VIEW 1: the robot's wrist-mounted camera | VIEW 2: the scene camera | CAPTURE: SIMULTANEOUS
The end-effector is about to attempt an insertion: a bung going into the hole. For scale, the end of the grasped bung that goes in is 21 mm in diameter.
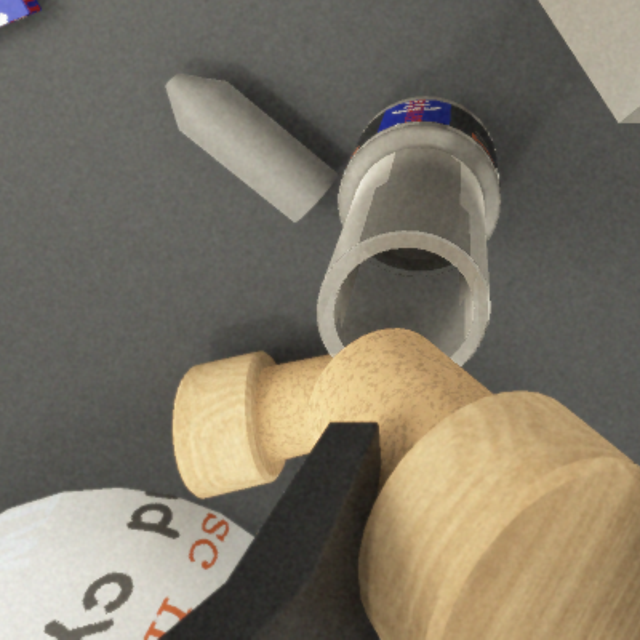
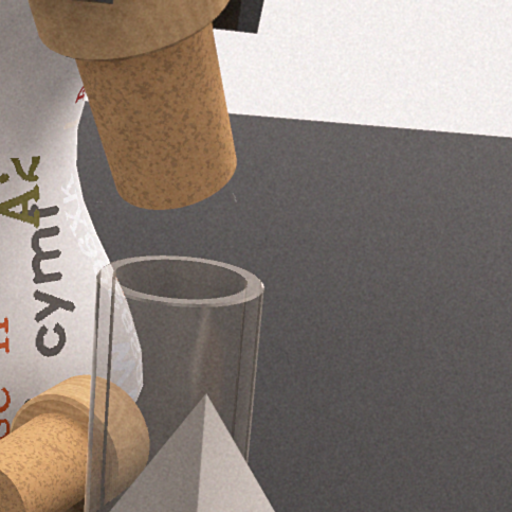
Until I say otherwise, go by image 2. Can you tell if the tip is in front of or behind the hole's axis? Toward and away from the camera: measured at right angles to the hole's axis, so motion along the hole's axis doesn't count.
Behind
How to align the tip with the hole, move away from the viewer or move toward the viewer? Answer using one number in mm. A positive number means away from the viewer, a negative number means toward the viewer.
-4.6
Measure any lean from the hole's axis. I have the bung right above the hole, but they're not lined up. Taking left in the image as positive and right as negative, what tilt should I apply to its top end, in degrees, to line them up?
-14.7°
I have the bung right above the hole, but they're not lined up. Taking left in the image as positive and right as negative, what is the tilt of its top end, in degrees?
14.7°
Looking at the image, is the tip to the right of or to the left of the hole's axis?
Left
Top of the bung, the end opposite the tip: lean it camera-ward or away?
Away
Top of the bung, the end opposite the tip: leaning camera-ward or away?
Camera-ward
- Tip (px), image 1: (378, 397)
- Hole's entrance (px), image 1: (404, 312)
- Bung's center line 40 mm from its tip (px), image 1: (529, 570)
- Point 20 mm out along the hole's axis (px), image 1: (394, 381)
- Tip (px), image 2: (175, 171)
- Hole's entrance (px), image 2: (179, 278)
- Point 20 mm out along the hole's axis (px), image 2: (188, 156)
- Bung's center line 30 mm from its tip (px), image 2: (134, 7)
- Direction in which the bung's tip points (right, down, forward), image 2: [0.25, 0.75, 0.62]
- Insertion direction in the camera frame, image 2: [-0.04, 0.95, 0.30]
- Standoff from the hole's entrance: 16.6 mm
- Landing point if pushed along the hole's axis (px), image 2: (168, 269)
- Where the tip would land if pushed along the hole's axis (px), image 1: (388, 337)
